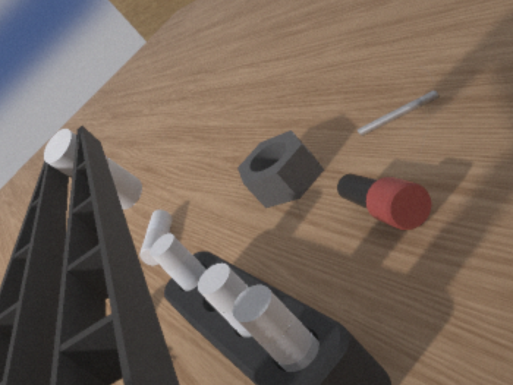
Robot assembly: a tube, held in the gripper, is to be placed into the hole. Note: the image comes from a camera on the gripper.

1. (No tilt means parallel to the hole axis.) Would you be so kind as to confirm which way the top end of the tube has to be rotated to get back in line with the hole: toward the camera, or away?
Away
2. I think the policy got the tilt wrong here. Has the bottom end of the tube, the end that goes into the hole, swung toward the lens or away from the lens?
away
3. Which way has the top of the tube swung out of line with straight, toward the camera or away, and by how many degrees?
Toward the camera, 21°
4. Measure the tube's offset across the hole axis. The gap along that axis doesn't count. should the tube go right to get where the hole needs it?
no
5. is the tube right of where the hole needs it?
yes
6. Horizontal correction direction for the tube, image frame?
left
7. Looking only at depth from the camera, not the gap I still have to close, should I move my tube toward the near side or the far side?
Toward the far side.
